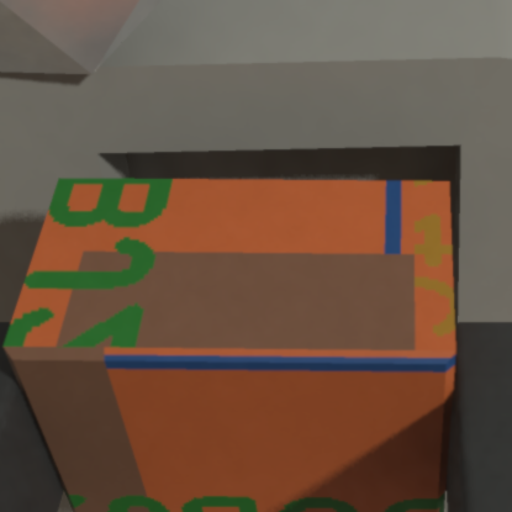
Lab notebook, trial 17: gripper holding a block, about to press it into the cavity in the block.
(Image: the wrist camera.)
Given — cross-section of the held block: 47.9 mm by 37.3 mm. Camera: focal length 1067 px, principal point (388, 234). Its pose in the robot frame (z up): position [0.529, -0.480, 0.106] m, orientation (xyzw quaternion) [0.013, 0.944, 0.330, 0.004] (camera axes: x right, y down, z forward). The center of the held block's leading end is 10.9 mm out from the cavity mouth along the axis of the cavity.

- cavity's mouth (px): (290, 259)
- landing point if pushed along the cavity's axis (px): (273, 225)
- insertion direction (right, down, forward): [0.00, -0.62, 0.78]

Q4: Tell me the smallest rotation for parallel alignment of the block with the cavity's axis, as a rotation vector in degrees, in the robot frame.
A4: [8, -1, 0]
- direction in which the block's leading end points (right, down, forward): [0.01, -0.72, 0.69]

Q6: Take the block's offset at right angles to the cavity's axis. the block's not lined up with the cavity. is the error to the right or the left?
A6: to the left

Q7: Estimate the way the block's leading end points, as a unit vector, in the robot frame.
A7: [-0.02, -0.13, -0.99]

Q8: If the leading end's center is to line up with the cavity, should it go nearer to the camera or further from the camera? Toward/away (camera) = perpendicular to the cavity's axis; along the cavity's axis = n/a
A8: further

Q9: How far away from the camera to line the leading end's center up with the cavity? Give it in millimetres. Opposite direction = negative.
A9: 6.0

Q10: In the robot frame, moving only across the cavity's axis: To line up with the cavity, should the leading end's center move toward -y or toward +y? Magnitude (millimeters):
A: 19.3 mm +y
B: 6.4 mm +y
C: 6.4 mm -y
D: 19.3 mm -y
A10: B

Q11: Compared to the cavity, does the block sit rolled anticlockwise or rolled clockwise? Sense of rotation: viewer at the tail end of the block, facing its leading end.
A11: clockwise

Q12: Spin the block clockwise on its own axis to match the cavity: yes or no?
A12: no

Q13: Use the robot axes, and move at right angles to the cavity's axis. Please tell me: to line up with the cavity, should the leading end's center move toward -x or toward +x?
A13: -x
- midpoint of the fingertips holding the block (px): (253, 391)
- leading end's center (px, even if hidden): (267, 274)
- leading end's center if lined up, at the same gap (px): (285, 309)
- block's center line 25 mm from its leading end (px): (247, 431)

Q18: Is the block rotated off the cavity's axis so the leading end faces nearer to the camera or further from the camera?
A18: nearer
